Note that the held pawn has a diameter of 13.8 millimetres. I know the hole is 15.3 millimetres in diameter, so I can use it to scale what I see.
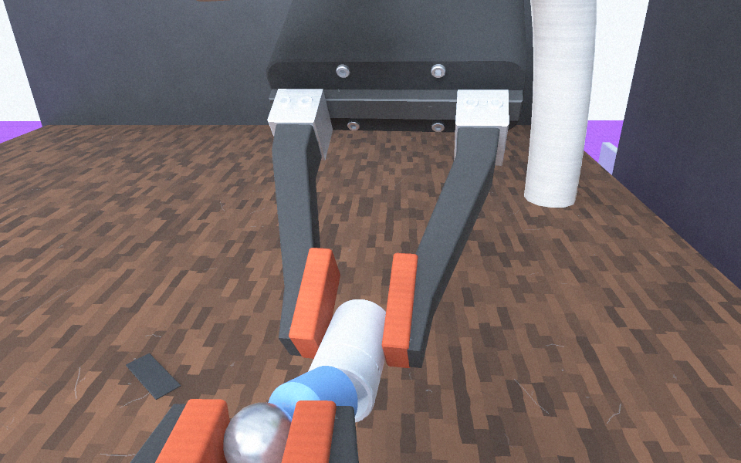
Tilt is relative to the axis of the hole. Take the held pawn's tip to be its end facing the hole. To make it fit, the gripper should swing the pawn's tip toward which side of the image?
Left

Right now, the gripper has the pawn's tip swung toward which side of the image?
Right

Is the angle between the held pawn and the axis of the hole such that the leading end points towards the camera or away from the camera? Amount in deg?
16° away

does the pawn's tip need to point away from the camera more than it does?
no

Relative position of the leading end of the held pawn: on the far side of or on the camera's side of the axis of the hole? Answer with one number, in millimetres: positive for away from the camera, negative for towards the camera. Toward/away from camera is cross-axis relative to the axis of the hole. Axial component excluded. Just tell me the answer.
-9.2

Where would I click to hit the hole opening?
(337, 396)

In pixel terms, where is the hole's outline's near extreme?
(345, 373)

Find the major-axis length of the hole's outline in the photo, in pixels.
63

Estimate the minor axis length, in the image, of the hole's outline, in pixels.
48

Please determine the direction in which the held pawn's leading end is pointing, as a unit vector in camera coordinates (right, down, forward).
[0.43, -0.01, 0.90]

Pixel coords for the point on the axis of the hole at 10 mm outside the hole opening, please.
(327, 427)

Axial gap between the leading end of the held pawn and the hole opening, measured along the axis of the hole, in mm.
10.6 mm

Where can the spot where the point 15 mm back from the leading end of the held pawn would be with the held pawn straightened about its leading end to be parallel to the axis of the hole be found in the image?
(310, 452)

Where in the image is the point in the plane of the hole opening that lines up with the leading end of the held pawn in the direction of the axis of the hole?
(341, 366)
